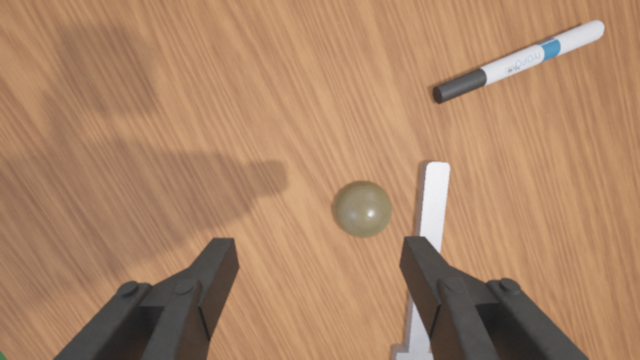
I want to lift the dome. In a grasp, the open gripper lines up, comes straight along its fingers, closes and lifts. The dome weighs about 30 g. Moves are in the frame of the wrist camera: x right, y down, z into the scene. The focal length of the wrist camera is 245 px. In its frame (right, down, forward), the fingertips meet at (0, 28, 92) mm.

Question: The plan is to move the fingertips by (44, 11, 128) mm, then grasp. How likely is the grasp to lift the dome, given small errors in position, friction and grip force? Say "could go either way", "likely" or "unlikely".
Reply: unlikely
